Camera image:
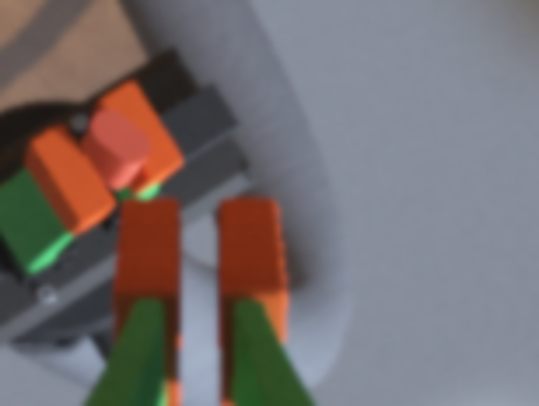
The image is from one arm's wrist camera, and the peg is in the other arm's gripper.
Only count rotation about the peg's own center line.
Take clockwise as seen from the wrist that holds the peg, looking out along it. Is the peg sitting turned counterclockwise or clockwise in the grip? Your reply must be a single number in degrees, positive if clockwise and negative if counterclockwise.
19
